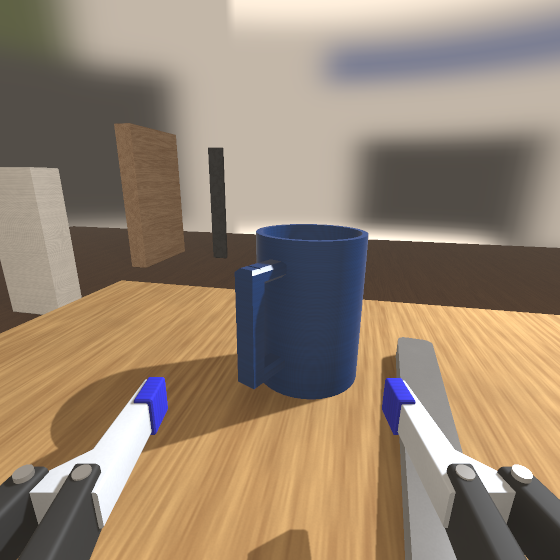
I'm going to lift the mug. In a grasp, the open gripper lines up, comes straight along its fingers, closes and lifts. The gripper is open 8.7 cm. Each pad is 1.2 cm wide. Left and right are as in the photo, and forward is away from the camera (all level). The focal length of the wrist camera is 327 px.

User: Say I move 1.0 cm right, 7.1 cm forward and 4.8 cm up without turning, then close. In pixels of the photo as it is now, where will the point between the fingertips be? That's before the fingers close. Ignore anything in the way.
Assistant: (295, 242)

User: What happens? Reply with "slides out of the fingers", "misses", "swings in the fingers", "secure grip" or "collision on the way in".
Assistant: slides out of the fingers
